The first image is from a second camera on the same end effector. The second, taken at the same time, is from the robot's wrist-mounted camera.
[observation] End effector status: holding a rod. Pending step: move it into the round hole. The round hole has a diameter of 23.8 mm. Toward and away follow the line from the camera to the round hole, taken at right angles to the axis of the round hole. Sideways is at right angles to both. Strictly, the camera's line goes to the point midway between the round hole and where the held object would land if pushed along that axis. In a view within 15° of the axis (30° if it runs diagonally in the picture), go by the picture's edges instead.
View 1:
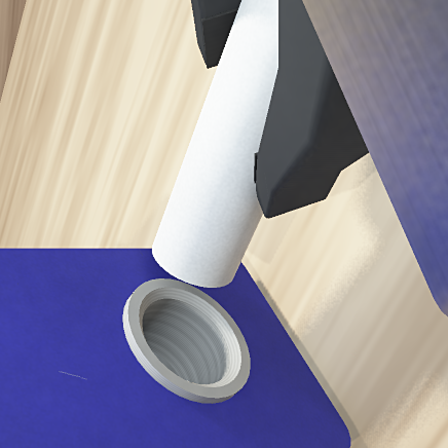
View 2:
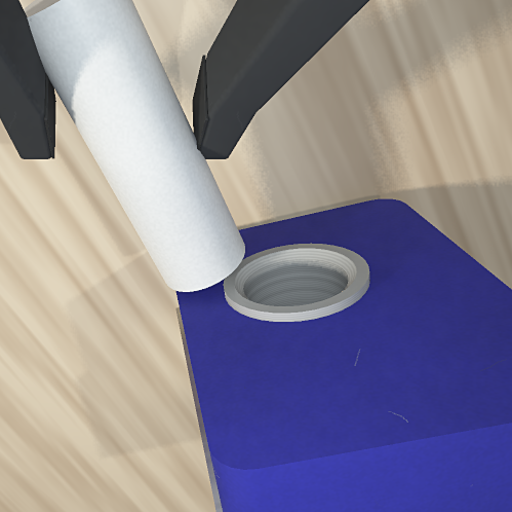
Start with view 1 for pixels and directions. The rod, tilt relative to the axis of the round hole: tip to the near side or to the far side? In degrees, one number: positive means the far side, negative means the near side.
-1

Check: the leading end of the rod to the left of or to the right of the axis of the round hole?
left

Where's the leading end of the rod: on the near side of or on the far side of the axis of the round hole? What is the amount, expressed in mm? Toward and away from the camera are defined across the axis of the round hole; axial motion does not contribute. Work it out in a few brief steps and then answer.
View 1: tip at [193, 260], round hole at [192, 335]
View 2: tip at [203, 261], round hole at [293, 275]
Let g be the gap along the axis, d the offset away from view 1's camera, and s the offset to the right in view 1
s ≈ -11.6 mm
In view 1 it looks 13.7 mm out along the axis: 0.78 g + 0.62 d + 0.03 s = 13.7
In view 2 it looks -21.0 mm across the axis (right is positive): -0.65 d + 0.76 s = -21.0
Solving: g = 3.1 mm, d = 18.7 mm
Answer: far side, 18.7 mm

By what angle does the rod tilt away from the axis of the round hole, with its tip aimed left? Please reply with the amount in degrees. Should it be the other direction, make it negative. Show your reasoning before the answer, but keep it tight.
Tip at [193, 260]
50 mm back along its center line: [273, 67]
If it were straight, that would be at [326, 106]
The difference has a component of 66.1 px left
At about 4.88 px/mm, that's 66.1 / 4.88 = 13.5 mm
Its tail end leans asin(13.5 / 50) = 16° that way, so its tip points right
Answer: -16
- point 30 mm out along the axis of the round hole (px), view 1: [273, 250]
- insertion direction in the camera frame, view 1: [-0.59, 0.60, 0.54]
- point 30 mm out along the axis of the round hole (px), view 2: [280, 151]
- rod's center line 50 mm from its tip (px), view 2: [110, 81]
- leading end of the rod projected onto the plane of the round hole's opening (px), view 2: [205, 272]
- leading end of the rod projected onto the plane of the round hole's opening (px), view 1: [187, 268]

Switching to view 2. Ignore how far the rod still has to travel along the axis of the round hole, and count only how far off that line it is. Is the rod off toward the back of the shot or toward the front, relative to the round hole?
Toward the back

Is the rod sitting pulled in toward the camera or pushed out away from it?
Pushed out away from the camera, 8.3 mm.
